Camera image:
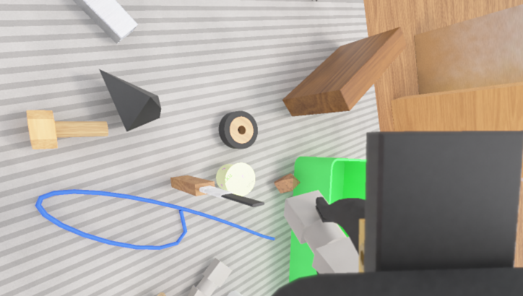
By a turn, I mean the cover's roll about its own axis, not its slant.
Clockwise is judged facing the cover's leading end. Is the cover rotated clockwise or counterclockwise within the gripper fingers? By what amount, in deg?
10.1 deg clockwise
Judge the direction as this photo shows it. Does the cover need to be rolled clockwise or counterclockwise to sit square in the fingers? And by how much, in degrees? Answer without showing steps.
10.1 deg clockwise
